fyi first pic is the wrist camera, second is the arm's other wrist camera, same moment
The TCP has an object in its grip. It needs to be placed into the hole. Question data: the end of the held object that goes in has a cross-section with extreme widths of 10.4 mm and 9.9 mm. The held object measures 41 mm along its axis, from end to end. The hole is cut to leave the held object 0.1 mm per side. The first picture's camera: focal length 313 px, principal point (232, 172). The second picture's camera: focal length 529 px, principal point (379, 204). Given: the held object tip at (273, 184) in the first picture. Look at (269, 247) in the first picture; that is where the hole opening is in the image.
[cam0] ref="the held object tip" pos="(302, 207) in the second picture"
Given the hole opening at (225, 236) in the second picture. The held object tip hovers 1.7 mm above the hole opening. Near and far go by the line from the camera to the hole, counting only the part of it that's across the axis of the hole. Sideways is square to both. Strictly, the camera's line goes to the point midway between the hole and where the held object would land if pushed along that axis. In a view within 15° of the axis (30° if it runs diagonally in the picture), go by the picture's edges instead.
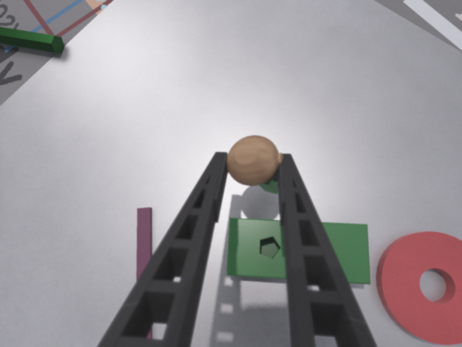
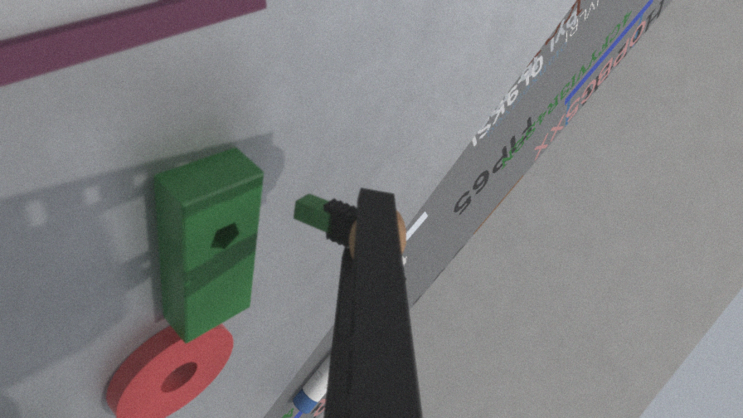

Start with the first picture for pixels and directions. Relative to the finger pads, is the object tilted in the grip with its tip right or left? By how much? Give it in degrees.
18° right

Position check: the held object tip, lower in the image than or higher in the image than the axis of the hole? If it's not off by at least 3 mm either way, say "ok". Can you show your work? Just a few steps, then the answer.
Tip at (273, 184), hole at (269, 247)
Gap along the axis ≈ 1.7 mm
Pushed straight in, it lands at (273, 185)
Its miss has a component of 61.6 px up in the image
Scale that way ≈ 2.04 px/mm
Offset = 61.6 / 2.04 = 30.2 mm
Final answer: Higher

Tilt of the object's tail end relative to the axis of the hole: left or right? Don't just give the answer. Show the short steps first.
Tip at (273, 184)
30 mm back along its center line: (254, 162)
If it were straight, that would be at (276, 168)
The difference has a component of 22.0 px left
At about 2.45 px/mm, that's 22.0 / 2.45 = 9.0 mm
Its tail end leans asin(9.0 / 30) = 17° that way, so its tip points right
Final answer: Left

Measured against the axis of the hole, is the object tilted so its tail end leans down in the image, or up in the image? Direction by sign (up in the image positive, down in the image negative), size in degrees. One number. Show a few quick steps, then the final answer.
Tip at (273, 184)
30 mm back along its center line: (254, 162)
If it were straight, that would be at (276, 168)
The difference has a component of 7.5 px up in the image
At about 2.35 px/mm, that's 7.5 / 2.35 = 3.2 mm
Its tail end leans asin(3.2 / 30) = 6° that way, so its tip points down in the image
Final answer: 6

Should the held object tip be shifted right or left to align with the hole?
Left

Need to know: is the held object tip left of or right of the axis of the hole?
Right
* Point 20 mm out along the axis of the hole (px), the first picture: (270, 246)
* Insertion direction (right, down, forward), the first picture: [0.09, 0.25, 0.96]
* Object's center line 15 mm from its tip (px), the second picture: (335, 220)
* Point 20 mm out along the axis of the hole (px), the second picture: (264, 277)
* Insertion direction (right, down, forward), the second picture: [-0.70, -0.57, 0.42]
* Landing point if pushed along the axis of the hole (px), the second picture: (299, 205)

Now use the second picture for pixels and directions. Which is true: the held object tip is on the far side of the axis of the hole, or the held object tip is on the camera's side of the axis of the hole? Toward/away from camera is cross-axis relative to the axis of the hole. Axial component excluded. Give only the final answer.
Far side

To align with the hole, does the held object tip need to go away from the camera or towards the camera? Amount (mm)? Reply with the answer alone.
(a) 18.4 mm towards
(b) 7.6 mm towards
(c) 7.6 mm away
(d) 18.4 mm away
a

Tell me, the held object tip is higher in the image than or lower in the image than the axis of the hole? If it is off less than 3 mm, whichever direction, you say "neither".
Higher
